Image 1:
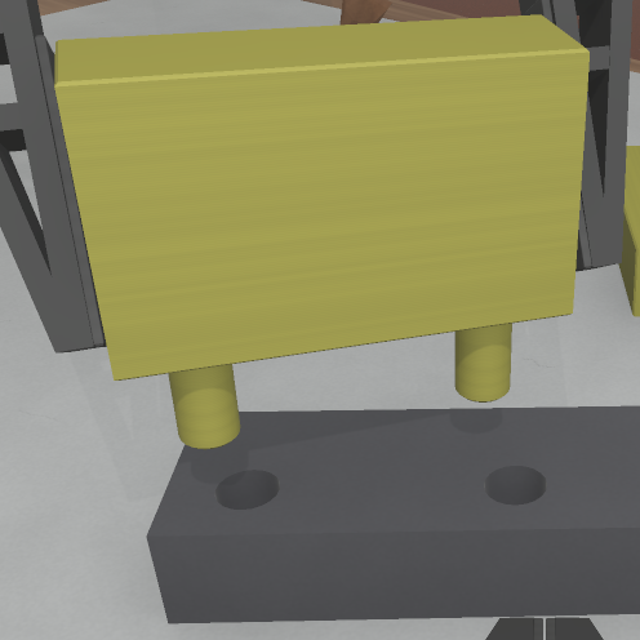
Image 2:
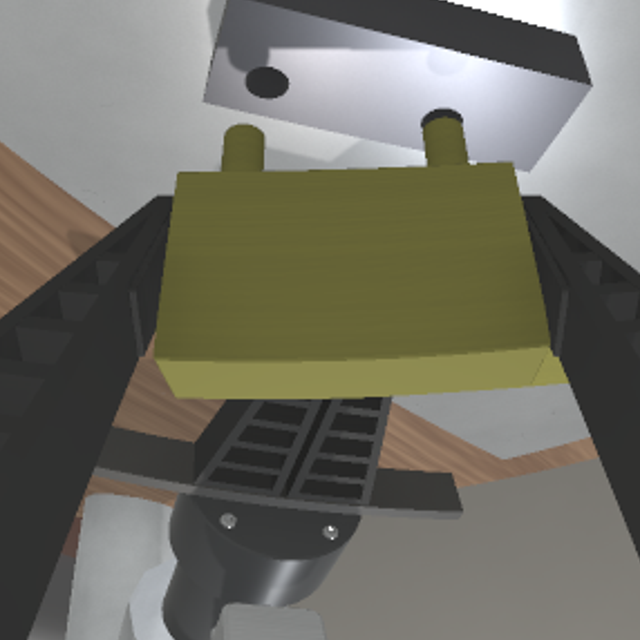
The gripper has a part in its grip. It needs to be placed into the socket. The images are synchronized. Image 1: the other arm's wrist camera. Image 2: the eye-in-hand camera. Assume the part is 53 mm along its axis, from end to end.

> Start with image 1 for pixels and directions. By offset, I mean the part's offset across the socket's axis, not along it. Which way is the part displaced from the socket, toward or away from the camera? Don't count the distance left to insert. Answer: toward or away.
away

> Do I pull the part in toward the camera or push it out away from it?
Pull it in toward the camera, 3.4 mm.

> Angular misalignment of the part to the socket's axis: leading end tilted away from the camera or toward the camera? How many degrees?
Away, 1°

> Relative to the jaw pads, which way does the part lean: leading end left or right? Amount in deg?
Left, 2°

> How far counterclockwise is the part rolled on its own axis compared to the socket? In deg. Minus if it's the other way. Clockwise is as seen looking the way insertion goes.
18

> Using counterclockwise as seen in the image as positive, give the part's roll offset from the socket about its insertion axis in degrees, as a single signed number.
18

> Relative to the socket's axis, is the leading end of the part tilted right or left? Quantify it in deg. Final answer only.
Left, 2°

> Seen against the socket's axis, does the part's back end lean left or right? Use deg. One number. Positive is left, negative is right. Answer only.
-2

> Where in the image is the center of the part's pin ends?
(351, 410)

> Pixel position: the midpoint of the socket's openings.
(382, 487)

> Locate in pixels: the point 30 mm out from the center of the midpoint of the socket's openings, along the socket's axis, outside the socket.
(365, 311)

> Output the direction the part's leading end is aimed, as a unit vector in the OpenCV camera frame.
[-0.04, 0.84, 0.54]

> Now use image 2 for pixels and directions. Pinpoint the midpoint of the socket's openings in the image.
(356, 103)

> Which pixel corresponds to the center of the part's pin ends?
(343, 132)

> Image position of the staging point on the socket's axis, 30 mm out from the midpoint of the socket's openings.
(357, 216)

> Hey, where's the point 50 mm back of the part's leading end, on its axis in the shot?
(352, 362)

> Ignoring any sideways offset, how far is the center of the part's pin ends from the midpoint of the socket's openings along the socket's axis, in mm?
12.0 mm

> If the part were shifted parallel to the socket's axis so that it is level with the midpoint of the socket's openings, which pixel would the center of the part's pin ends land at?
(344, 91)

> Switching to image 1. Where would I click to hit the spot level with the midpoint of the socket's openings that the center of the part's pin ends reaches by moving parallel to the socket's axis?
(359, 476)
